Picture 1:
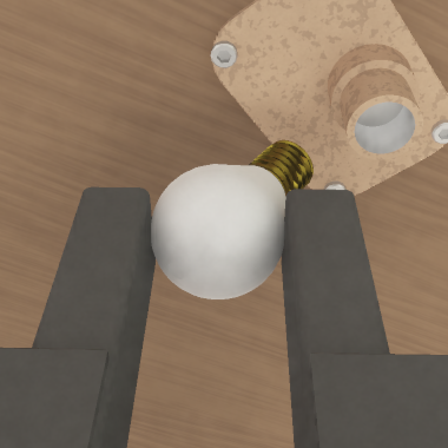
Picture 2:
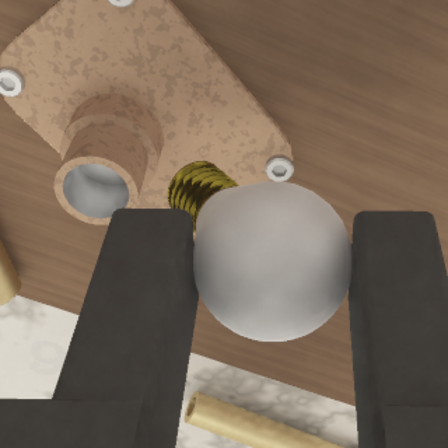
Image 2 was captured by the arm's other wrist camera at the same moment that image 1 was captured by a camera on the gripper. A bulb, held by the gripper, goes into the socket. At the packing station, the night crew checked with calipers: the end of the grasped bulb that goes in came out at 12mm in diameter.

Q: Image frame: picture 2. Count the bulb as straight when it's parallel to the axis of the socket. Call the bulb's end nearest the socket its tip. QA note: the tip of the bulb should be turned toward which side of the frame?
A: Right
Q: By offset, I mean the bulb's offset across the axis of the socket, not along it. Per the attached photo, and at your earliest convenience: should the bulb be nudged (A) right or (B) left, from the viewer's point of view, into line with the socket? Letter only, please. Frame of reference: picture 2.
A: B
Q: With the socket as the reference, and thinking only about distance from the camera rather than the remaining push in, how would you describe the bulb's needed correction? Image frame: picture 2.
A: Further from the camera
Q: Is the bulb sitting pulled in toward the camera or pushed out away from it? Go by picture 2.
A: Pulled in toward the camera, 11.7 mm.
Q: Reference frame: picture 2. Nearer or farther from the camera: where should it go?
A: farther
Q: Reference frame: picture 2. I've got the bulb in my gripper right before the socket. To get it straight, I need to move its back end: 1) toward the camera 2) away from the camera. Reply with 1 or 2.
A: 2
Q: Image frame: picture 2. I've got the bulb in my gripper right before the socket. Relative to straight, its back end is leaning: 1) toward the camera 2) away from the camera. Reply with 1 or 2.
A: 1
